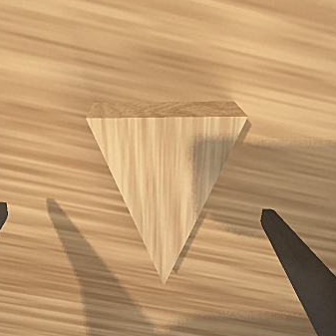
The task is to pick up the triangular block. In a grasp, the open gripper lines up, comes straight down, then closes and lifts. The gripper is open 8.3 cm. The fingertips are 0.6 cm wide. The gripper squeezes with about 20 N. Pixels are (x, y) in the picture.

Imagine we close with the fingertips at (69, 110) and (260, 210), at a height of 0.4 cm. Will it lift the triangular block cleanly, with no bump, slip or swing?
Yes
